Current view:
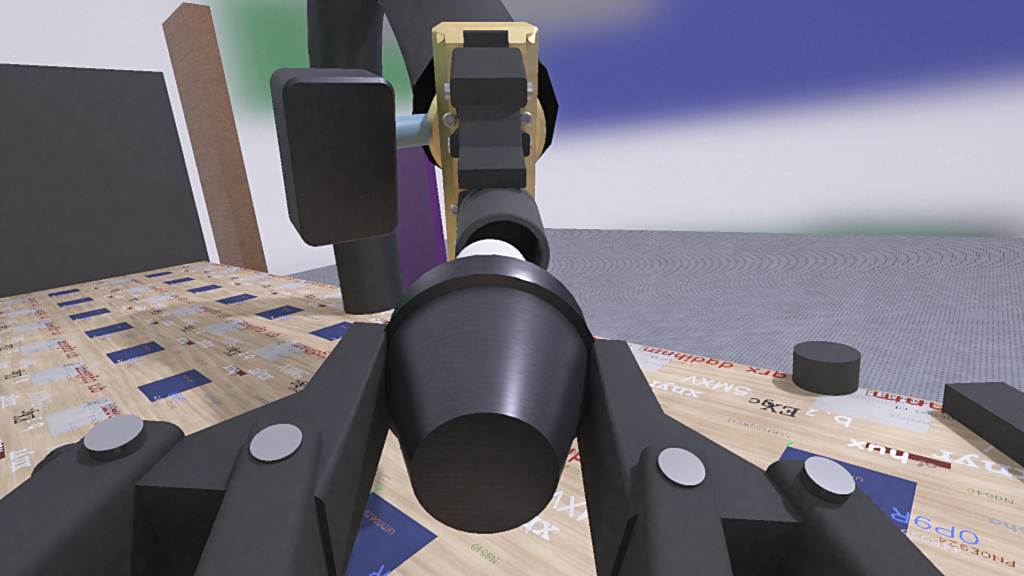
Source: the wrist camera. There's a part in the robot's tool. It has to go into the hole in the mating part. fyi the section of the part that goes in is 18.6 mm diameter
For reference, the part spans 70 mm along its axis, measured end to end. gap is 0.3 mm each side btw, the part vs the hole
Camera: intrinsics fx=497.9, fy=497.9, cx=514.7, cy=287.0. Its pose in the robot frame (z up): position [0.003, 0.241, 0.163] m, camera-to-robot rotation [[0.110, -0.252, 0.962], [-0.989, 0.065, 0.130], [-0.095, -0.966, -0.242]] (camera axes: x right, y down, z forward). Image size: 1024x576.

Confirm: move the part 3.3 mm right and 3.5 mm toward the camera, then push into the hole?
Not yet. Swing the part's tail end 10.5° away from the camera, pivoting on its leading end. Then make that move, and slide it straight in.
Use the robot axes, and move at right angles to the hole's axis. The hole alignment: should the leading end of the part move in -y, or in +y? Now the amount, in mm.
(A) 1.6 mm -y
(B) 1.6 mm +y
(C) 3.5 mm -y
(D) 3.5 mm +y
C
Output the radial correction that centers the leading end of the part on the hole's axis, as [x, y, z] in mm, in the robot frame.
[-0.4, -3.5, 3.2]
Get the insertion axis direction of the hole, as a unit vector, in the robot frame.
[0.95, 0.15, 0.28]
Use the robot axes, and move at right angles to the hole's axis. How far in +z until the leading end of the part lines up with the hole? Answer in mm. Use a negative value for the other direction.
3.2
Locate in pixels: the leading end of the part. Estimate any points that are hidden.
[490, 276]
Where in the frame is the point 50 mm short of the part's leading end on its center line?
[487, 382]
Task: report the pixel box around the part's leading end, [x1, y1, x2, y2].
[453, 240, 526, 309]
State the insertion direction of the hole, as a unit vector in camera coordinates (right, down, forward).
[-0.07, -0.50, 0.86]
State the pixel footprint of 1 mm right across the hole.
4.1
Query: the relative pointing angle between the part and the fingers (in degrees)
11.1°
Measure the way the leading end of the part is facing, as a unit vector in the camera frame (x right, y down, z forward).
[-0.04, -0.33, 0.94]
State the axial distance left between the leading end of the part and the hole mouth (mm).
2.2 mm
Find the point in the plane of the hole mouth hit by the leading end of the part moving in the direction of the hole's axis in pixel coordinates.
[490, 271]
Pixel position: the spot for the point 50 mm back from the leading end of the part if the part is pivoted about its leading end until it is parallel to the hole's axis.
[497, 431]
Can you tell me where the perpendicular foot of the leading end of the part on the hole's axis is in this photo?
[503, 262]
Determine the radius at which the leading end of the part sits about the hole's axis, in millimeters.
4.8 mm
